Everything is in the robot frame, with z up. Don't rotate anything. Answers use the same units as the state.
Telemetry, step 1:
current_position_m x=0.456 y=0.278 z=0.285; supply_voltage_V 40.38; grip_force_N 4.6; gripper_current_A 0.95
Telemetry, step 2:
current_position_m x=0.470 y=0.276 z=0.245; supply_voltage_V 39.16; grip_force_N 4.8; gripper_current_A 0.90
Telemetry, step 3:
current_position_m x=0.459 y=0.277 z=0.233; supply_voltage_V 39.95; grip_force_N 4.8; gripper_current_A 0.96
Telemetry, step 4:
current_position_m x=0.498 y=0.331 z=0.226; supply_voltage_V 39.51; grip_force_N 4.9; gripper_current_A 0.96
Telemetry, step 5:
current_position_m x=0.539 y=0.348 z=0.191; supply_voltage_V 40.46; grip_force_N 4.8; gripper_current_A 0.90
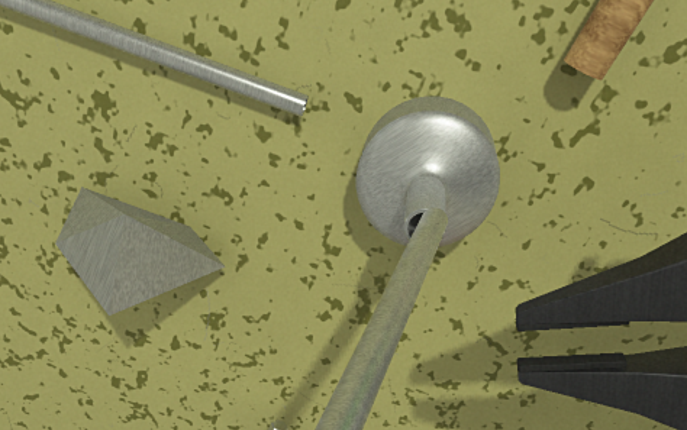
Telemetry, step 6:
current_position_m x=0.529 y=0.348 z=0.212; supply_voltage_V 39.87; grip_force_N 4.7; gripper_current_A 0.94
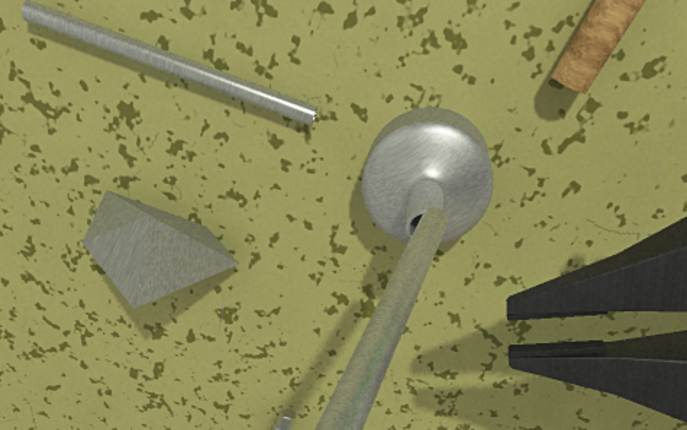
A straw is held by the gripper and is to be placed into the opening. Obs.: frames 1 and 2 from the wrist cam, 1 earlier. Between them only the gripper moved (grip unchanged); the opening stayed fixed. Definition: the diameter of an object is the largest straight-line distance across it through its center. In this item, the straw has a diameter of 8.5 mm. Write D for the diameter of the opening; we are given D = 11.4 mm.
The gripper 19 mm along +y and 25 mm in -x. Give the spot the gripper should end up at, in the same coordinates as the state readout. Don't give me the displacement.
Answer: x=0.504 y=0.367 z=0.212
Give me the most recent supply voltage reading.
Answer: 39.87 V
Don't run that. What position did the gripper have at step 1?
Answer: x=0.456 y=0.278 z=0.285
